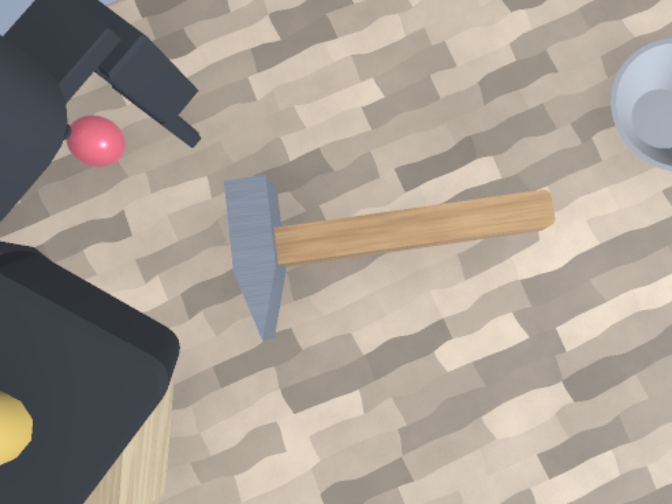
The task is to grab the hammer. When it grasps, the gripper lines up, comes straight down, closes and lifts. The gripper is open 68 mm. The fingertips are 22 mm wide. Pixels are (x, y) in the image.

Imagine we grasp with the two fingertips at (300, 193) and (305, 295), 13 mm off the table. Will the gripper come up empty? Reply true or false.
false
